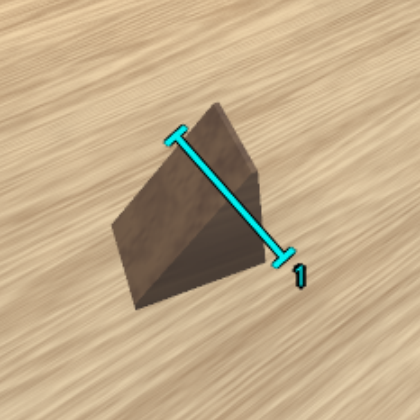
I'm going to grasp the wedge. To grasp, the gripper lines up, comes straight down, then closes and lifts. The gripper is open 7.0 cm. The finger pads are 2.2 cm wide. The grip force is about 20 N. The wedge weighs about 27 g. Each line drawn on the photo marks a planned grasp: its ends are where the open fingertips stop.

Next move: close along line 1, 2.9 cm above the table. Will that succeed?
Yes.
